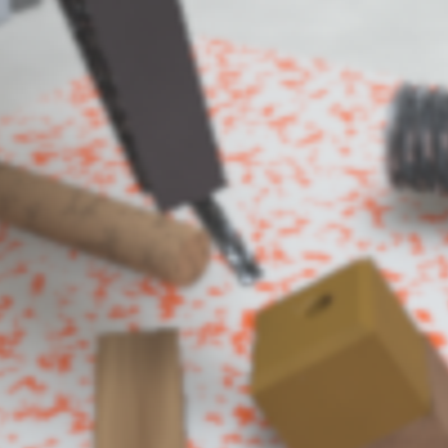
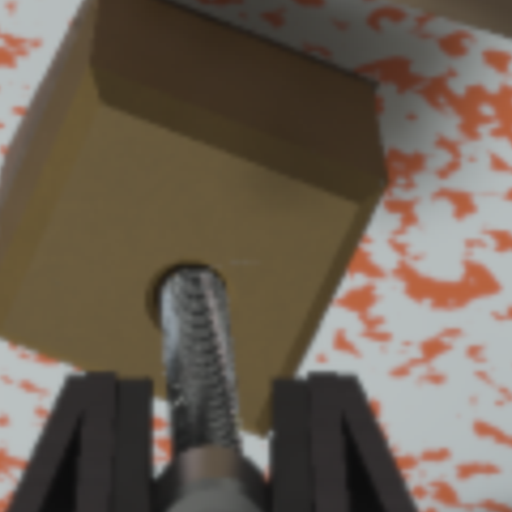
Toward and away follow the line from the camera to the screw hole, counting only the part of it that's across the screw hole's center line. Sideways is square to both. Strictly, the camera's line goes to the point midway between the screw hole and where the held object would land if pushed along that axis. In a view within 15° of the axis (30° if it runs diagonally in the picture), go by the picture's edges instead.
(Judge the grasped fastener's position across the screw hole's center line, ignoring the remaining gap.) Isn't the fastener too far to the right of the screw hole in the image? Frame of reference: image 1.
No
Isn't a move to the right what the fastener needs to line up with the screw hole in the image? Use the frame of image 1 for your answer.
Yes
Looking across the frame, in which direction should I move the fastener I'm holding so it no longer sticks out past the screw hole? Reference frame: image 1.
To the right.
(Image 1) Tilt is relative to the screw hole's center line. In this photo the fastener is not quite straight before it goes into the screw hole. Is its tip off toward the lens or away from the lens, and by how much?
Toward the lens, 3°
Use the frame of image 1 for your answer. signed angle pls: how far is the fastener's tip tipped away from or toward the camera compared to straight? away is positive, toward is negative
-3°
